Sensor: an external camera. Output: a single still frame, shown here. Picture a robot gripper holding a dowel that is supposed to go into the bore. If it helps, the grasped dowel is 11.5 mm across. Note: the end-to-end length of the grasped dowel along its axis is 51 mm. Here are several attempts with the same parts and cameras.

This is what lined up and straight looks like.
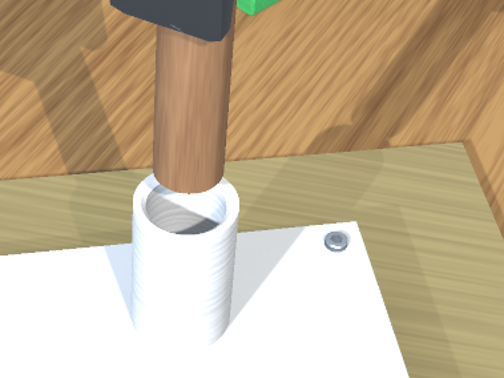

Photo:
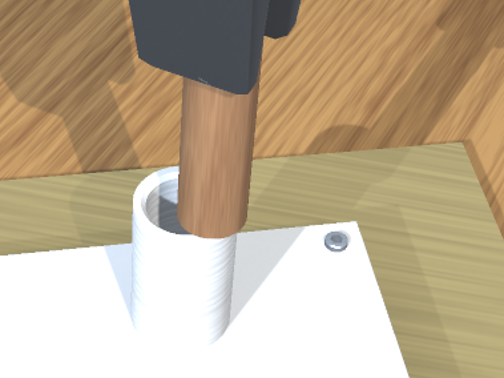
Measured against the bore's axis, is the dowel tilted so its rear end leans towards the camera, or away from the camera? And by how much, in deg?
0 deg
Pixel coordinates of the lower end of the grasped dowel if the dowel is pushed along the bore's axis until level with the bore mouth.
x=211, y=218
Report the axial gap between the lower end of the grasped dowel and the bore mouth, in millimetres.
0 mm

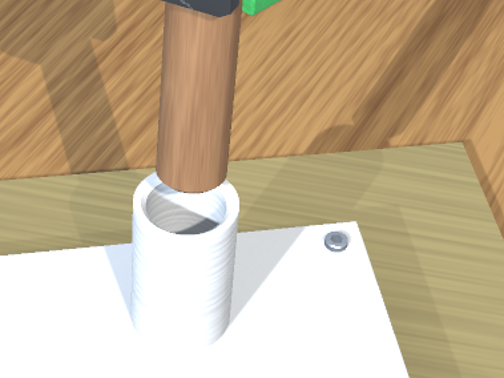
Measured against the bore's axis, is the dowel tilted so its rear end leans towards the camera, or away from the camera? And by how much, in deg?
away, 8 deg
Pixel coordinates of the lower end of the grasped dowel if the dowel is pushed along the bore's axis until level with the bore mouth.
x=189, y=203
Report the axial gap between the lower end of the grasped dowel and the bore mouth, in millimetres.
6 mm

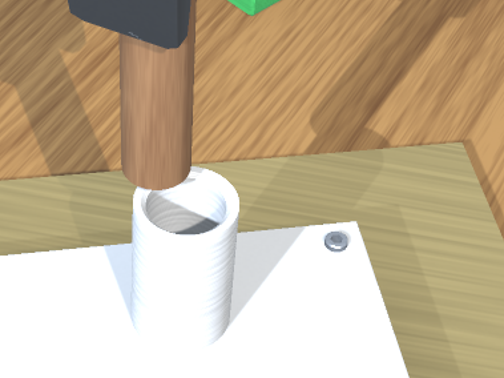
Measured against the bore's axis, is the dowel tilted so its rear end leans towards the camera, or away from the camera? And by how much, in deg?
towards, 2 deg
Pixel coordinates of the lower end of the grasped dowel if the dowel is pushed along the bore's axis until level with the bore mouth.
x=156, y=178
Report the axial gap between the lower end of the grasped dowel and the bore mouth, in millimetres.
2 mm

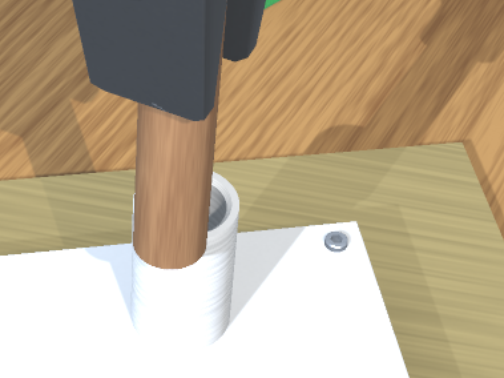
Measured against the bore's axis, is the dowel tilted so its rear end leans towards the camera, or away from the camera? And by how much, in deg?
away, 1 deg
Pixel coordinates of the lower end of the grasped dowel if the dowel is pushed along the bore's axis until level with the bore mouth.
x=169, y=259
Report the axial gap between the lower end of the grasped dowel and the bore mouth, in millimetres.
3 mm

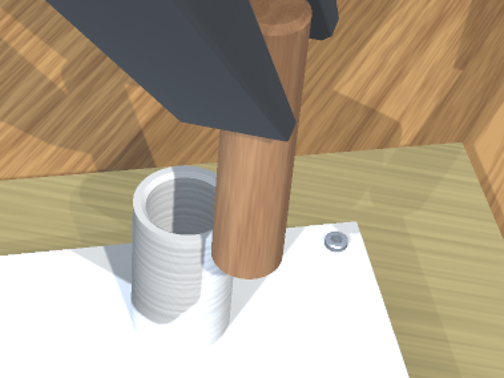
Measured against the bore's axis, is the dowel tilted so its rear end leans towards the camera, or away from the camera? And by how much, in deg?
0 deg
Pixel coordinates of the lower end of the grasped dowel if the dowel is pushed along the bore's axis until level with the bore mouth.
x=246, y=257
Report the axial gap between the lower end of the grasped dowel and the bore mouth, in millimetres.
0 mm

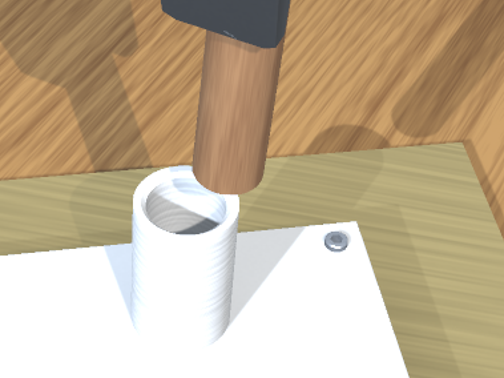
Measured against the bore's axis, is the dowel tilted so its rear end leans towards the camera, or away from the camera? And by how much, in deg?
towards, 3 deg
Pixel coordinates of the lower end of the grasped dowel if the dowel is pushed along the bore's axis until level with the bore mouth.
x=224, y=215
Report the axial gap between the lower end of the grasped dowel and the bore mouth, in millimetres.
10 mm

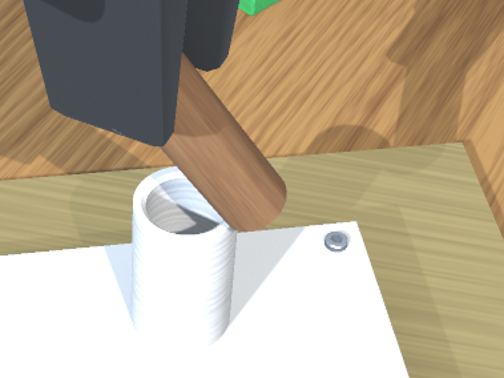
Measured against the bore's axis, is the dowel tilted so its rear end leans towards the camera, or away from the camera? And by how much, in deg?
towards, 13 deg
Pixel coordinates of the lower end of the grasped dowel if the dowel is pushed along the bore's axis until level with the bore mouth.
x=255, y=224
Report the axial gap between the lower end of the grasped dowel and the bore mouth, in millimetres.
5 mm
